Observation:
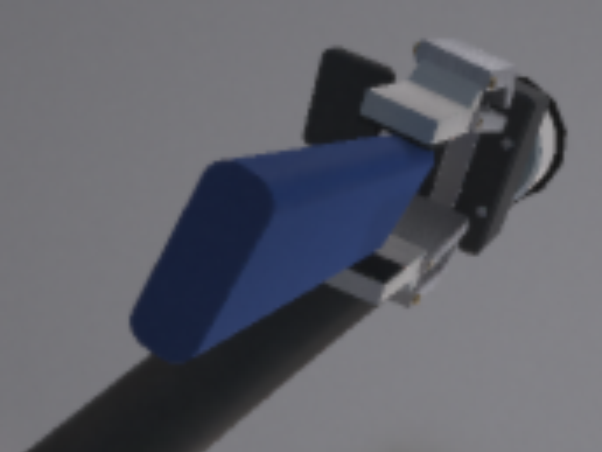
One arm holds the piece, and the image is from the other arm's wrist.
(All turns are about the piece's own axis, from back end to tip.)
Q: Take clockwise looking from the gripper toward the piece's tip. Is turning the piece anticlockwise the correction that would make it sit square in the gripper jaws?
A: No
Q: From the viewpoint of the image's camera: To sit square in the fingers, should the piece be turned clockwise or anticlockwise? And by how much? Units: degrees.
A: Anticlockwise, 12°
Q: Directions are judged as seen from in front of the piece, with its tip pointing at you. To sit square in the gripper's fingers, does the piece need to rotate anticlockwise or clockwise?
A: Anticlockwise
